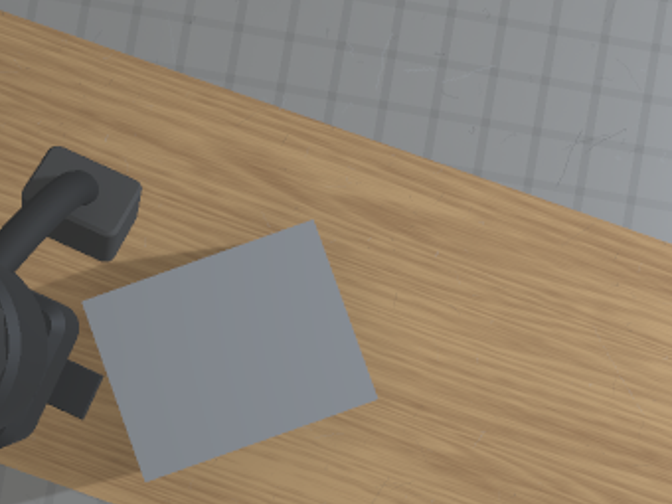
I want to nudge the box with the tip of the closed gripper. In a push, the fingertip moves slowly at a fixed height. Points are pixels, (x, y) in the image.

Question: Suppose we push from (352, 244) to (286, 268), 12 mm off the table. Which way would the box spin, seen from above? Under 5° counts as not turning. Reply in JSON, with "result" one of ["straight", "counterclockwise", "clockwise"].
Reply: {"result": "counterclockwise"}
